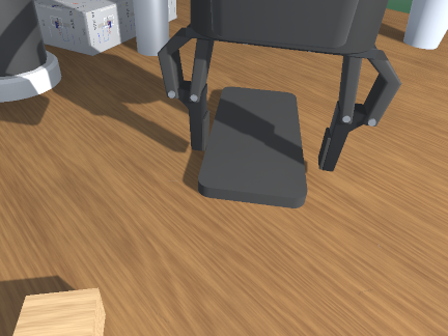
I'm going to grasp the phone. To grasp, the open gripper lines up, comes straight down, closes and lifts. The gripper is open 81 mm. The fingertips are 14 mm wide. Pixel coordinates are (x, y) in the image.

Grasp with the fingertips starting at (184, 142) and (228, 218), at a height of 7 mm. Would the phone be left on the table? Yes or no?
Yes
